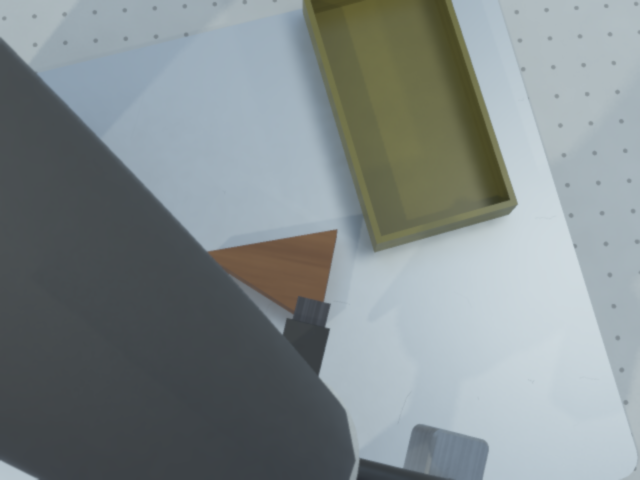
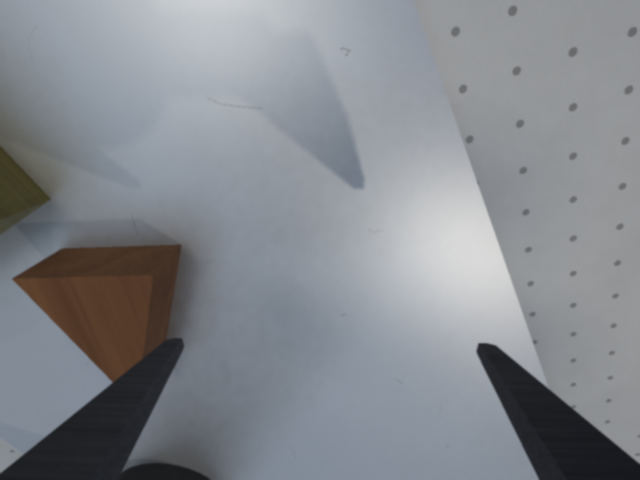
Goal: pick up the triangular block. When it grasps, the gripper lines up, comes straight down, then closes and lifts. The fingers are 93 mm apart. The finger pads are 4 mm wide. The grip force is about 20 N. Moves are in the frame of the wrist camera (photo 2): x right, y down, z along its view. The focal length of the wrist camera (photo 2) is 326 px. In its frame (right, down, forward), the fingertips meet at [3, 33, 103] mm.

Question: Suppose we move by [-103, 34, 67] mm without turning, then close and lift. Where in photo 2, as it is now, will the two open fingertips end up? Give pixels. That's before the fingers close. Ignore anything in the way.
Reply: [42, 365] and [217, 369]

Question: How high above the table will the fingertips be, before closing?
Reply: 23 mm

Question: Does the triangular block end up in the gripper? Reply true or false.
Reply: true
